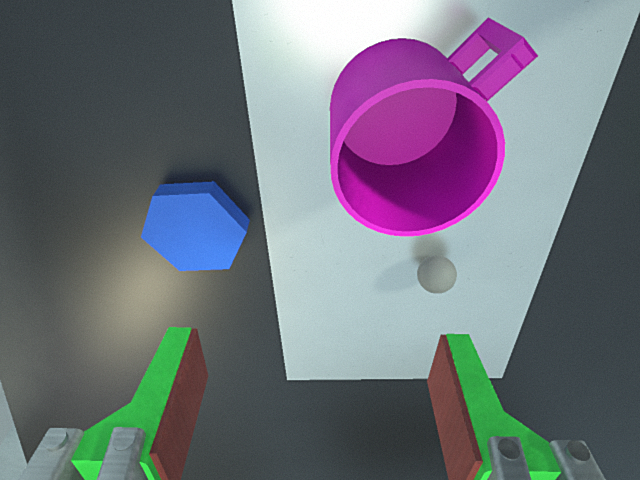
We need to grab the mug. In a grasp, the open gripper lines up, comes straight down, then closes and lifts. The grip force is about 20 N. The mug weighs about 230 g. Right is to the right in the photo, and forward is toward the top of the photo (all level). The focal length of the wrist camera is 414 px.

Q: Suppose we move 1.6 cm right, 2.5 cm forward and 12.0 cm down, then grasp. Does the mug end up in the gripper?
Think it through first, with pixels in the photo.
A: Open fingertips: (284, 124) and (424, 127)
Their height above the table: 7.1 cm
Way in: clear.
The fingers overlap it by 1.4 cm from their tips.
Width at the pads: 1.3 cm
Once gripped, the pads press on it about 10° from head-on.
Weight: about 230 g
Center of mass: (409, 121), 4.2 cm horizontally from the middle of where it's gripped
The pads can hold that.
Answer: Yes.

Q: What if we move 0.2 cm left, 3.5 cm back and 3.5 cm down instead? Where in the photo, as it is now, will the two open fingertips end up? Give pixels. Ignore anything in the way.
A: (232, 336) and (397, 340)

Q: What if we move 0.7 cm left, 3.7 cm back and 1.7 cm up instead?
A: (188, 467) and (403, 472)
